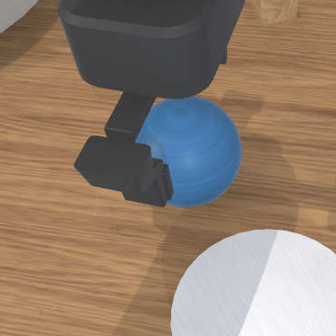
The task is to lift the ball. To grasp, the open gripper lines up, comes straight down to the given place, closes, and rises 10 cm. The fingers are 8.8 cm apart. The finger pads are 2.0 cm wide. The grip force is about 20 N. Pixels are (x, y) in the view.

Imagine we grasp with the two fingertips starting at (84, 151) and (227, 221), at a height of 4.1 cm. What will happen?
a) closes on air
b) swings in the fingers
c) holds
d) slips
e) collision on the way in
d
